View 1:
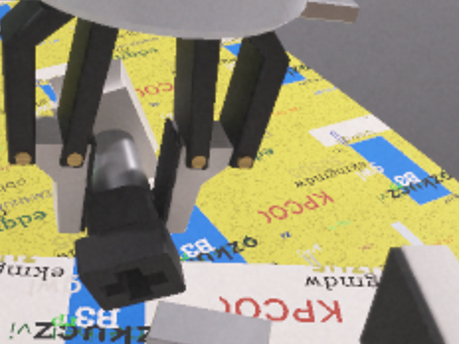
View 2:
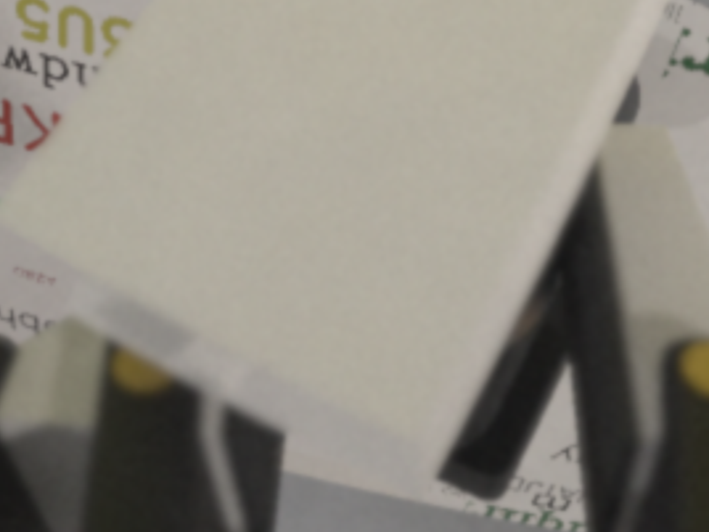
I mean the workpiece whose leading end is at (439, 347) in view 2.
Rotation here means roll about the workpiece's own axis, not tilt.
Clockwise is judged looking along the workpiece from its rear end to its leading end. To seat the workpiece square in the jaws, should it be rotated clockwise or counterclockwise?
counterclockwise
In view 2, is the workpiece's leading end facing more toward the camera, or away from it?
away
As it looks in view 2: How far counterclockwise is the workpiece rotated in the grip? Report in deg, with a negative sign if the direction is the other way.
-26.2
